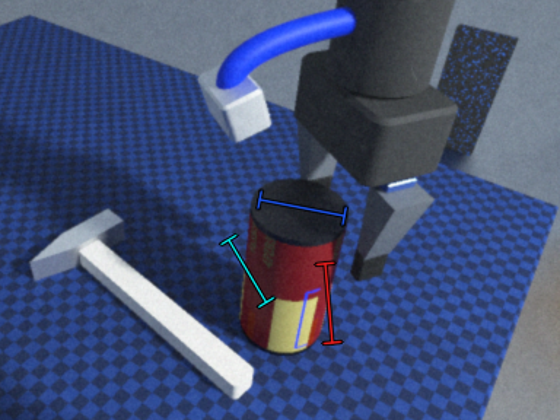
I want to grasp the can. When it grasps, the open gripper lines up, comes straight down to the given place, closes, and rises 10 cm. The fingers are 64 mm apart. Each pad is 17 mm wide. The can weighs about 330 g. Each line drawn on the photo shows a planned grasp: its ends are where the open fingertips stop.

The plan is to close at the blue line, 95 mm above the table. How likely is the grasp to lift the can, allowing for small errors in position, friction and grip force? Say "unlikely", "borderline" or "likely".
unlikely
